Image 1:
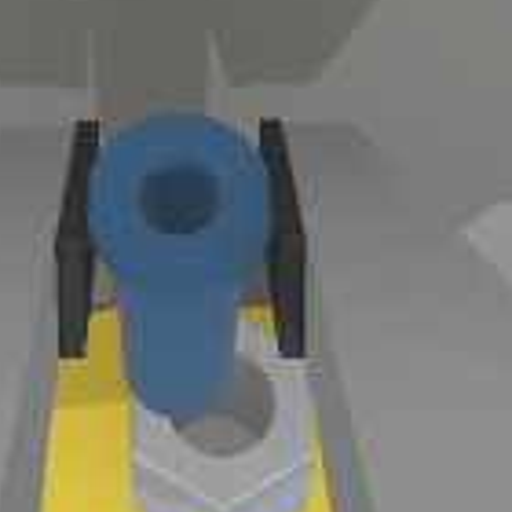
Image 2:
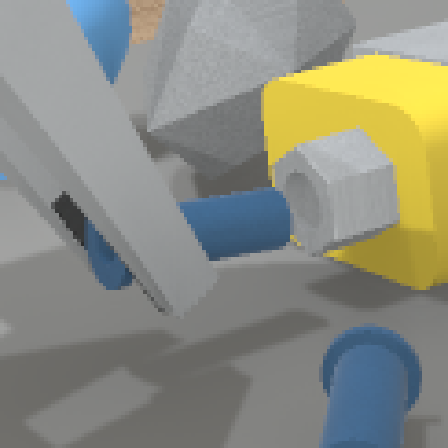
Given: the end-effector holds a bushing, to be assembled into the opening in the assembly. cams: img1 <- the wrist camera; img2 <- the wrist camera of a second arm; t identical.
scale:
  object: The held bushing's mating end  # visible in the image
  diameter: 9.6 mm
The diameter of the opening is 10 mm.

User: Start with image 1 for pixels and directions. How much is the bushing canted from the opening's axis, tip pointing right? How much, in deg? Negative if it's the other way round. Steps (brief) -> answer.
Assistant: Tip at (177, 359)
20 mm back along its center line: (179, 259)
If it were straight, that would be at (177, 231)
The difference has a component of 3.0 px right
At about 13.31 px/mm, that's 3.0 / 13.31 = 0.2 mm
Its back end leans asin(0.2 / 20) = 1° that way, so its tip points left
Answer: -1

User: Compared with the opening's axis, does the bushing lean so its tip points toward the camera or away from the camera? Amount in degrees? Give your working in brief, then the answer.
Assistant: If it were straight, the bushing would be seen about 26° from end-on
It's seen about 20° from end-on
Its back end leans 26 - 20 = 6° toward the camera, so its tip points away from the camera
Answer: Away, 6°
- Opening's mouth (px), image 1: (220, 400)
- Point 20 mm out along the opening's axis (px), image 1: (225, 284)
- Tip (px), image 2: (275, 218)
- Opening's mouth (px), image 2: (302, 201)
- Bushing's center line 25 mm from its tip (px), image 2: (134, 241)
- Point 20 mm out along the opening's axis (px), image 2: (196, 233)
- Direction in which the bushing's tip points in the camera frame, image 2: [0.90, -0.08, 0.43]
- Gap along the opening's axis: 7.9 mm
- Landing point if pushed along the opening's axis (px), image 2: (316, 205)
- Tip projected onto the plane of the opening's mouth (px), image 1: (178, 402)
